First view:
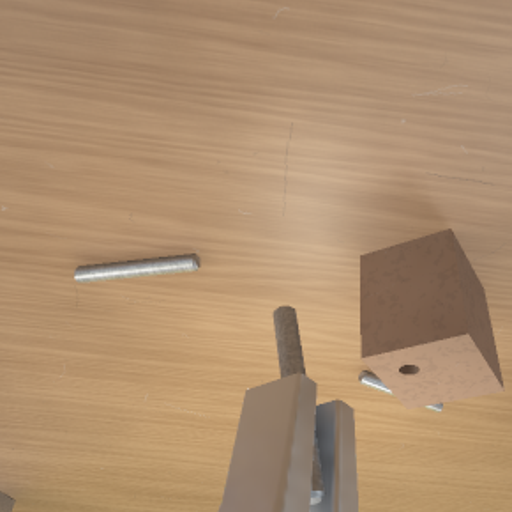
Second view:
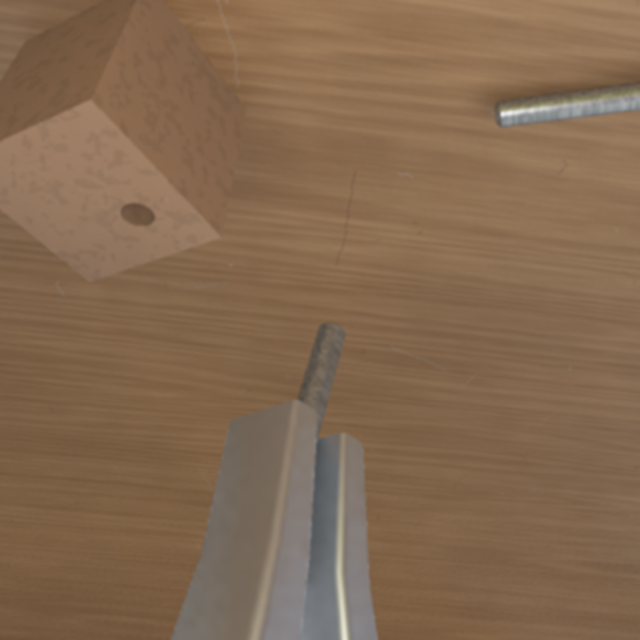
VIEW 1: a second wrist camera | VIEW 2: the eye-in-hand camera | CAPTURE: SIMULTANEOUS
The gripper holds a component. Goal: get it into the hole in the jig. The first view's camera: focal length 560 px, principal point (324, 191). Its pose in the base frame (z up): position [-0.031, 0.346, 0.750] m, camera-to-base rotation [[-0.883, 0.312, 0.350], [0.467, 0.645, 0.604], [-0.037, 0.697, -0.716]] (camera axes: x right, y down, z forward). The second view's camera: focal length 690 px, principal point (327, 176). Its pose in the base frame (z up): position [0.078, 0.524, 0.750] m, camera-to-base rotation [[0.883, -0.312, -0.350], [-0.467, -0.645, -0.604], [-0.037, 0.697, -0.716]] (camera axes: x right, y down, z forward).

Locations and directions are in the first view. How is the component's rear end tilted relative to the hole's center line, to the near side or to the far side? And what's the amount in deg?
0°
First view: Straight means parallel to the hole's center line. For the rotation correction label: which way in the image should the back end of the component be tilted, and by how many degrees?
Left, 12°
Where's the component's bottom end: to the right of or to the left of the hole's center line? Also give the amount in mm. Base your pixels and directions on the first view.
left, 29.2 mm
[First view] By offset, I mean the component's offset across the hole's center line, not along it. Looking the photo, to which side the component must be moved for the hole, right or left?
Right
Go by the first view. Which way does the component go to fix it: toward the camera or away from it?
Away from the camera, 27.6 mm.
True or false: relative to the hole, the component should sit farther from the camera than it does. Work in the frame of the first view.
True
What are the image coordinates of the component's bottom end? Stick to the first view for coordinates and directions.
(283, 310)
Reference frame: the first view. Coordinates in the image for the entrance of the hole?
(409, 369)
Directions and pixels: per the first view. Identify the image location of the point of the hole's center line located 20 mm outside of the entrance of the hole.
(415, 452)
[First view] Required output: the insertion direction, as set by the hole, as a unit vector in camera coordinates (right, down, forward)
[0.04, -0.70, 0.72]
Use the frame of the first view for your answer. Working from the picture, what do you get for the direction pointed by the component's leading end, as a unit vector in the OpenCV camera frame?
[-0.17, -0.68, 0.71]
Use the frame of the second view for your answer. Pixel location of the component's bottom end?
(333, 328)
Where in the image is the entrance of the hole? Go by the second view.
(137, 214)
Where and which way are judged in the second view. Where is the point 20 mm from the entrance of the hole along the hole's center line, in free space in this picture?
(102, 326)
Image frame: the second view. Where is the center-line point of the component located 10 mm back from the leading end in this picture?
(318, 377)
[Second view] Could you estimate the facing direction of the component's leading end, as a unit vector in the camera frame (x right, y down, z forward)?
[0.25, -0.68, 0.69]
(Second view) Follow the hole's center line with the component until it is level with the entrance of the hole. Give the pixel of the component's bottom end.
(333, 321)
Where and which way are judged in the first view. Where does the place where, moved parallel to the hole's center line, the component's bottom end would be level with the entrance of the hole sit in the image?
(284, 304)
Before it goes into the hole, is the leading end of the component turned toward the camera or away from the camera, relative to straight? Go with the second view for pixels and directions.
toward
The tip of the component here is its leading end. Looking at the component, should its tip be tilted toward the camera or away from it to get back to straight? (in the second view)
away
